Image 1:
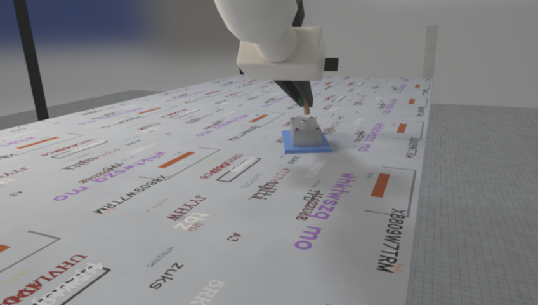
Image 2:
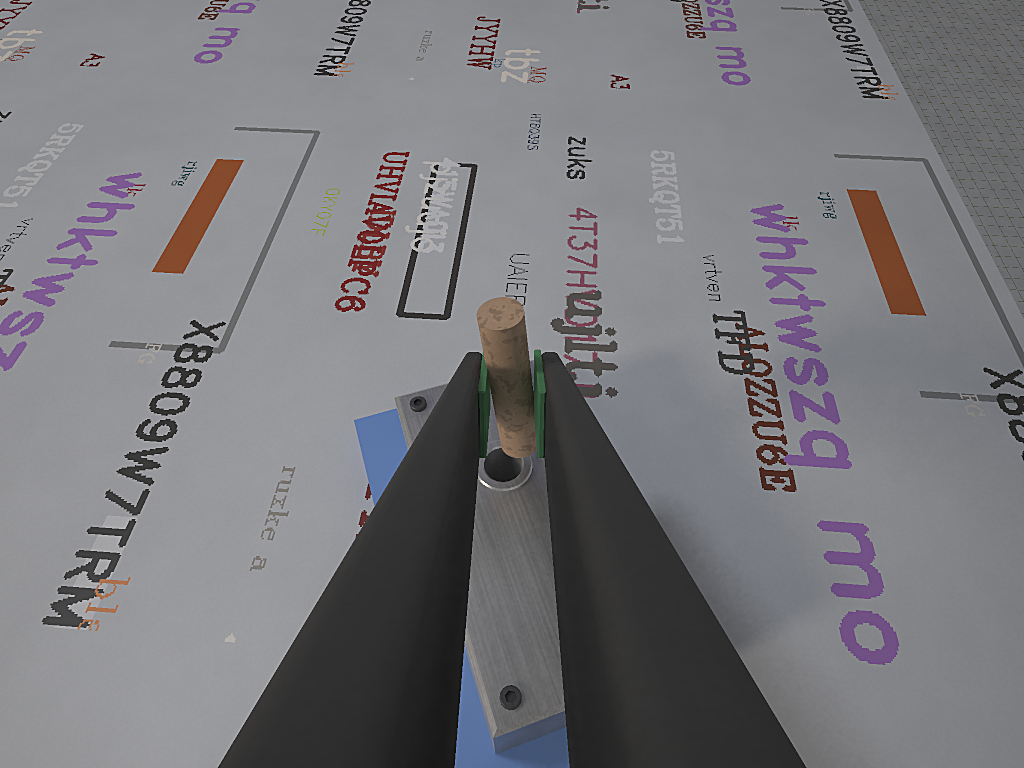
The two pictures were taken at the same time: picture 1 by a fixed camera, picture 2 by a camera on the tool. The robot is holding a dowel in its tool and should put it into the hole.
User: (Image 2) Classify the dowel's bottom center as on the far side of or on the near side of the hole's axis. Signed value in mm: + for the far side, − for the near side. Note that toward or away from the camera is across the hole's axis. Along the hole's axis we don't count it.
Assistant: 0.4
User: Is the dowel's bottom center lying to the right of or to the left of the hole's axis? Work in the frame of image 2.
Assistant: right
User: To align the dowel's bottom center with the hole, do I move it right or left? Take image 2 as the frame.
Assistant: left
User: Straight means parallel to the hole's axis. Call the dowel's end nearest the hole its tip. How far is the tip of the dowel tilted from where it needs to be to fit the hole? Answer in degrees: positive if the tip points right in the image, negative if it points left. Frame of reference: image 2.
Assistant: +6°
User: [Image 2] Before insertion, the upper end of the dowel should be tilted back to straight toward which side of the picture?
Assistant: Right
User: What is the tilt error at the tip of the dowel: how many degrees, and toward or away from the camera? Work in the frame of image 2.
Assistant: 4° toward the camera
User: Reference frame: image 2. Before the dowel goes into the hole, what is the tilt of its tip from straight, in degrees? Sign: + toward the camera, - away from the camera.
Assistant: +4°
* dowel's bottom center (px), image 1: [306, 114]
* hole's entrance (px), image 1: [304, 120]
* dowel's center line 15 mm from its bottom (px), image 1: [306, 104]
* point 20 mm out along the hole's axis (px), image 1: [304, 107]
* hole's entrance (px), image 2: [503, 463]
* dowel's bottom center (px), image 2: [519, 442]
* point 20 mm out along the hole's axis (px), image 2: [502, 419]
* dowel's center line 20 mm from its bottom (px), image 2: [511, 387]
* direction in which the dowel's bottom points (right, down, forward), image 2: [0.10, 0.65, 0.75]
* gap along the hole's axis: 9.6 mm
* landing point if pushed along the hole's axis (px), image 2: [519, 462]
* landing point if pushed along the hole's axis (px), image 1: [306, 120]
